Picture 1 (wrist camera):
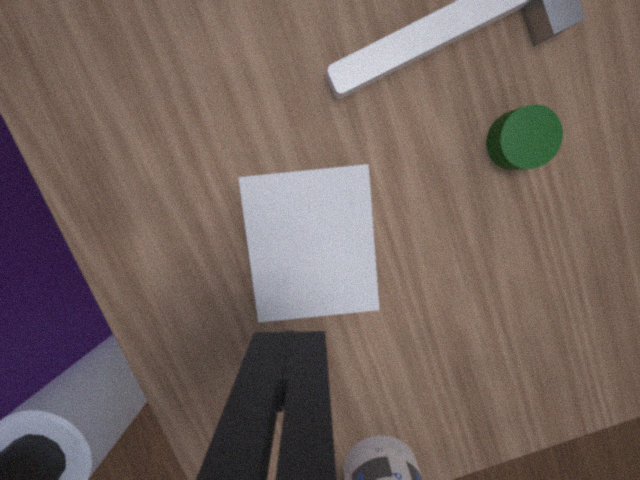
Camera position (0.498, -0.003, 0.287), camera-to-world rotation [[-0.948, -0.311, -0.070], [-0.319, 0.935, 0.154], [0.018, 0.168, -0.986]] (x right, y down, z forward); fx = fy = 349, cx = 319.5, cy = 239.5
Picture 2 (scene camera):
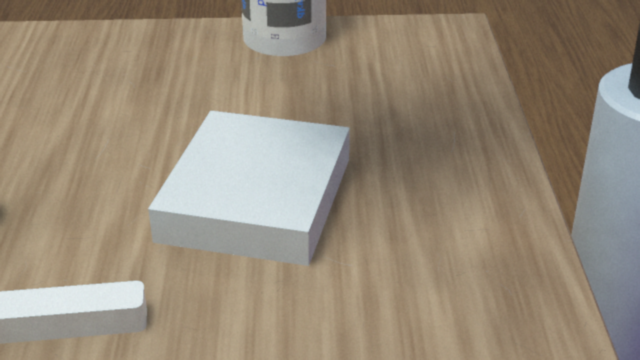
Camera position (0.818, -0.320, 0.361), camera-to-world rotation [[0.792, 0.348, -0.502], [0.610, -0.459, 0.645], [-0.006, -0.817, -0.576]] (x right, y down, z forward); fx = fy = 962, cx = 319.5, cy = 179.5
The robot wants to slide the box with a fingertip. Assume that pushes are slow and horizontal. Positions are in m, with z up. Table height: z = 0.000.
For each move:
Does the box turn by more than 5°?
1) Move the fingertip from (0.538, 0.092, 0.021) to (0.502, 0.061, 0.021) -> No.
